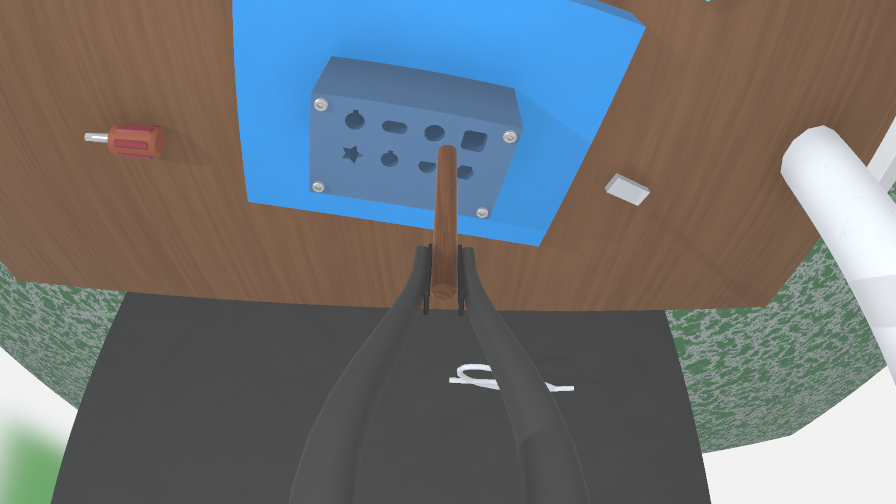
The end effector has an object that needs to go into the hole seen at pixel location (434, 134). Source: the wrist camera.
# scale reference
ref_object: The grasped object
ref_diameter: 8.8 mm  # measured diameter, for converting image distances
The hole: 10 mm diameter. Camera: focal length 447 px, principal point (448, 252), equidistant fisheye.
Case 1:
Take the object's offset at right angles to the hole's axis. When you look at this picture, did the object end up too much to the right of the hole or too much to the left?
right
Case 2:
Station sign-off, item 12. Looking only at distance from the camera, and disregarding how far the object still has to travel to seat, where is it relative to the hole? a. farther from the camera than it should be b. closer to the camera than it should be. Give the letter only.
b
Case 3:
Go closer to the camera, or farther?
Farther.
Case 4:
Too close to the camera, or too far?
Too close.
